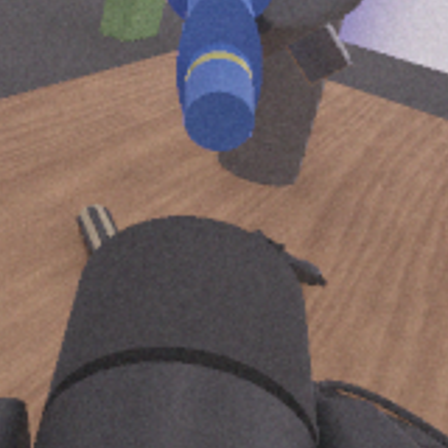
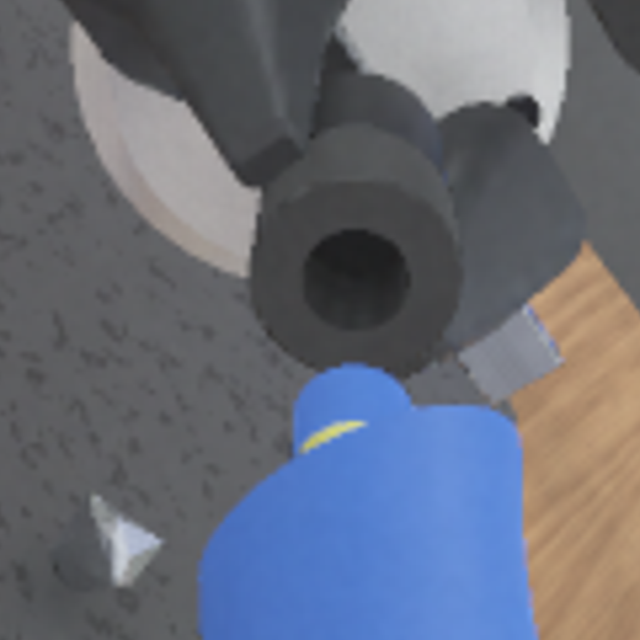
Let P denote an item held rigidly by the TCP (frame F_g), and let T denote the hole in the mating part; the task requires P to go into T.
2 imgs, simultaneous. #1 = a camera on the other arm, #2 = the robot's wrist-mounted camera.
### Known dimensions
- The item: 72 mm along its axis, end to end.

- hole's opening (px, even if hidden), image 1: (189, 305)
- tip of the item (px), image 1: (219, 122)
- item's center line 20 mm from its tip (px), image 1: (219, 50)
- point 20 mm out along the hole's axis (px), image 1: (201, 172)
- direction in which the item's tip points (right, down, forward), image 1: [-0.09, 0.47, -0.88]
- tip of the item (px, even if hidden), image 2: (353, 417)
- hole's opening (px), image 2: (355, 281)
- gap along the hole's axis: 29.4 mm
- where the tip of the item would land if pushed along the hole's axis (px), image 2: (353, 261)
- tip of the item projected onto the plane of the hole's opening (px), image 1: (208, 298)
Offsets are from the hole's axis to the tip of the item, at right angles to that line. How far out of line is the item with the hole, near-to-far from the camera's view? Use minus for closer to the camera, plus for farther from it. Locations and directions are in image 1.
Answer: -0.9 mm
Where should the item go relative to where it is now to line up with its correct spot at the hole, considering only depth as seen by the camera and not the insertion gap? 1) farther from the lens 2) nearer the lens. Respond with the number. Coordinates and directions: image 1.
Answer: 1
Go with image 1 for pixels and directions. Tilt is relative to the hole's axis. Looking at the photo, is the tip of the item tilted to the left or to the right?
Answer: To the right.
